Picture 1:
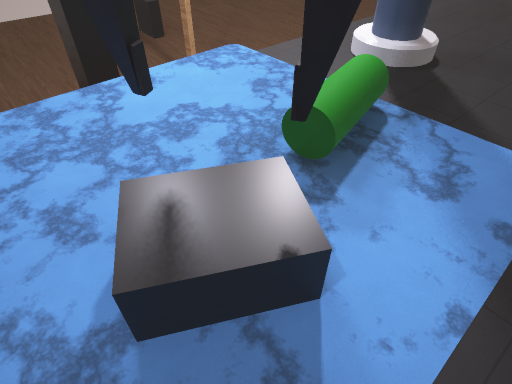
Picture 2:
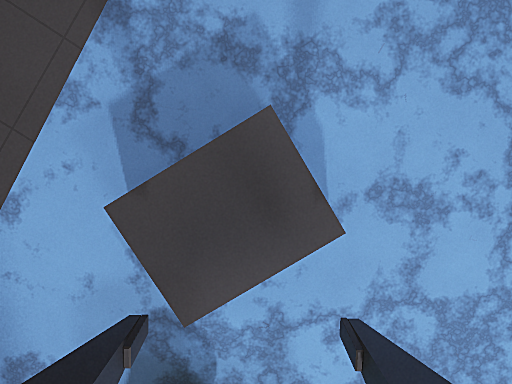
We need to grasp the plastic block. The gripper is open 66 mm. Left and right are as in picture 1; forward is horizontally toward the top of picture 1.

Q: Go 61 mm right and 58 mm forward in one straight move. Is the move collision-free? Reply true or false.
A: true
